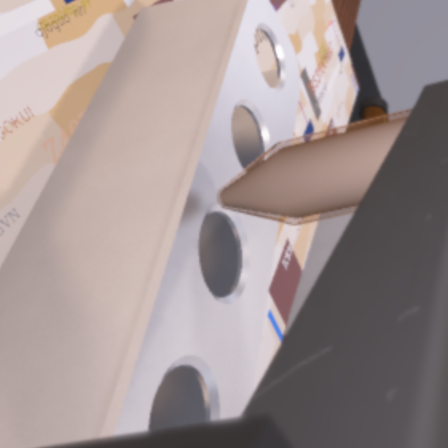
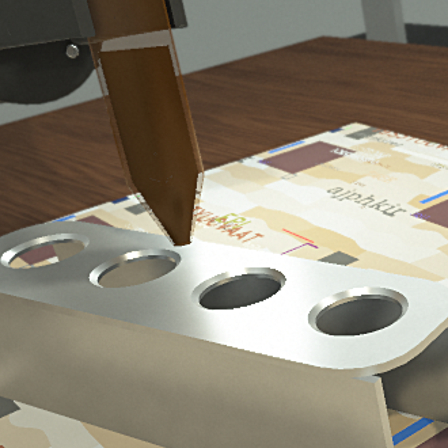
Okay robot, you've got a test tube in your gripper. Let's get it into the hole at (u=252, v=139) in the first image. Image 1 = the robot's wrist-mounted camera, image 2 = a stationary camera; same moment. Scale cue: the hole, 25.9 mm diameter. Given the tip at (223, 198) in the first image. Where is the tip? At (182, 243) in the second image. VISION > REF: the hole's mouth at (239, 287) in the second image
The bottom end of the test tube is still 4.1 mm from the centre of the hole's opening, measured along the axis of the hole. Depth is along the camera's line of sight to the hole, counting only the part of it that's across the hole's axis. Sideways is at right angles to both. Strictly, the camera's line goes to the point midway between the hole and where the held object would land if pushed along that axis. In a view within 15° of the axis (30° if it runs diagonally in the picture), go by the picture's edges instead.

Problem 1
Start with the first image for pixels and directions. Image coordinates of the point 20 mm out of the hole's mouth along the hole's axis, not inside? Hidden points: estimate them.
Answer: (305, 128)

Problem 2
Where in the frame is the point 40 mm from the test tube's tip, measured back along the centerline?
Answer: (345, 169)

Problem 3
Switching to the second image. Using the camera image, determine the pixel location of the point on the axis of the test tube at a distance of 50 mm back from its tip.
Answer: (144, 93)

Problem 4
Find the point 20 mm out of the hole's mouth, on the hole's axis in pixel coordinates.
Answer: (222, 229)

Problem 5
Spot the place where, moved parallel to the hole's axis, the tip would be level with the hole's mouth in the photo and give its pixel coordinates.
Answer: (185, 254)

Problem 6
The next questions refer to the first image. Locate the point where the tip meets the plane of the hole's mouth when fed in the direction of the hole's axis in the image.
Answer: (210, 200)

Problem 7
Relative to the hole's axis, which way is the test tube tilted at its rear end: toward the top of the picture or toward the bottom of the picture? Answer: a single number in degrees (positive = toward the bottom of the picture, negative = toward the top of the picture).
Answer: -1.8

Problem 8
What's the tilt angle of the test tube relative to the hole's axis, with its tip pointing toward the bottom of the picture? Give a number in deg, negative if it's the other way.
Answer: 1.8

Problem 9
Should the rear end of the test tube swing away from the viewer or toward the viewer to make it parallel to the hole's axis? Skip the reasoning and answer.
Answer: Away

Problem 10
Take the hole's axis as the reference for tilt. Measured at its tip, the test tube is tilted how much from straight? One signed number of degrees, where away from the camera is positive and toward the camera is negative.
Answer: +8.3°

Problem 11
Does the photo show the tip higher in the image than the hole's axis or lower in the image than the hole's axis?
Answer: Lower

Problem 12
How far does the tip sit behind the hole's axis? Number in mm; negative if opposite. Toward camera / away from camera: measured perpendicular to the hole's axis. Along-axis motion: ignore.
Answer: -36

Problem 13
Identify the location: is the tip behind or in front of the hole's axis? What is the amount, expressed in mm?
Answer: In front, 36 mm

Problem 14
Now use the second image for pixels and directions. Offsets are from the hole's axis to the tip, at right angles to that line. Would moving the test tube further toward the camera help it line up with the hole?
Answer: Yes

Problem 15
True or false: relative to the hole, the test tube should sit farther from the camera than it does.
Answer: False
